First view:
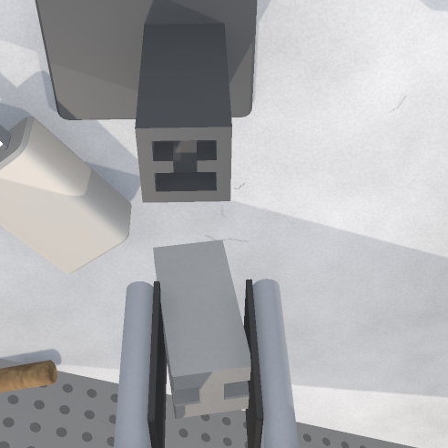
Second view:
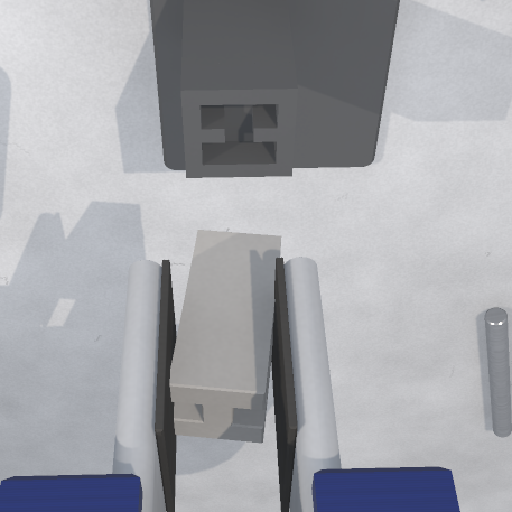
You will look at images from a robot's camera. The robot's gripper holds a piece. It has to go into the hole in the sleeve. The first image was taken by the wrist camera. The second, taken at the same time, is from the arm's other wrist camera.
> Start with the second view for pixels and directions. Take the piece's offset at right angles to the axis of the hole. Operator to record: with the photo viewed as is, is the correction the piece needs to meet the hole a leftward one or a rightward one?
Rightward

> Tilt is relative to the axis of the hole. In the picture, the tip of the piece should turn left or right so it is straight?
left

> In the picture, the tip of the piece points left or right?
right

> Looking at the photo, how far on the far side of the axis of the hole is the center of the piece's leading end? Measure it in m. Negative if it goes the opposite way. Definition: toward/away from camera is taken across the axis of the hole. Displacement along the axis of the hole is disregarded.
0.0000

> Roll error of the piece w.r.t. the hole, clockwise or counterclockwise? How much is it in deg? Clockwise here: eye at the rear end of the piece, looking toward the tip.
0°

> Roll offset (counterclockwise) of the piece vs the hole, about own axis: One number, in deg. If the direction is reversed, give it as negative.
0
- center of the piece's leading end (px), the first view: (188, 266)
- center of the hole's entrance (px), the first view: (185, 166)
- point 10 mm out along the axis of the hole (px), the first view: (185, 196)
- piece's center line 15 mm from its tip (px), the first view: (200, 327)
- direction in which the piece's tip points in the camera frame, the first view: [-0.16, -0.74, 0.65]
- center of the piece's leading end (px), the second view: (239, 259)
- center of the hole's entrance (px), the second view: (239, 135)
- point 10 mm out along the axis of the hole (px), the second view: (240, 172)
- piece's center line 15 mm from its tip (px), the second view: (228, 334)
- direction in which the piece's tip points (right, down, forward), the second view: [0.11, -0.75, 0.66]
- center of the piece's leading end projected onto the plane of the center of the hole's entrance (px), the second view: (235, 135)
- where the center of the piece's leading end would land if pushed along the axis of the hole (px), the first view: (188, 166)
